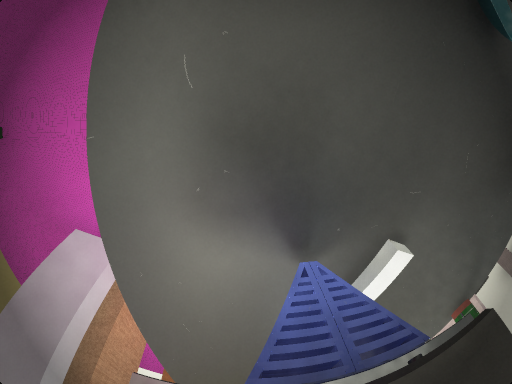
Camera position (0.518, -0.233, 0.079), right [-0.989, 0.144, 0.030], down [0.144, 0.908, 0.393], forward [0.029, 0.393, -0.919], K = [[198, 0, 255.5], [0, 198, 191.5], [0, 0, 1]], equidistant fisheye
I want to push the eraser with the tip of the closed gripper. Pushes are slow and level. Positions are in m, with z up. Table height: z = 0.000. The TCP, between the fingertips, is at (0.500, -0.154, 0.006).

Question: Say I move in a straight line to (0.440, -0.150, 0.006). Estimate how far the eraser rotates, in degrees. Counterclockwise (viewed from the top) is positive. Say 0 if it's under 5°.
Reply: -24

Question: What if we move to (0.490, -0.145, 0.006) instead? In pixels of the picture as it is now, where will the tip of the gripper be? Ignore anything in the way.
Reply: (323, 275)

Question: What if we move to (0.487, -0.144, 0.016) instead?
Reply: (333, 288)

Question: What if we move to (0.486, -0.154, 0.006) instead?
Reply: (331, 263)
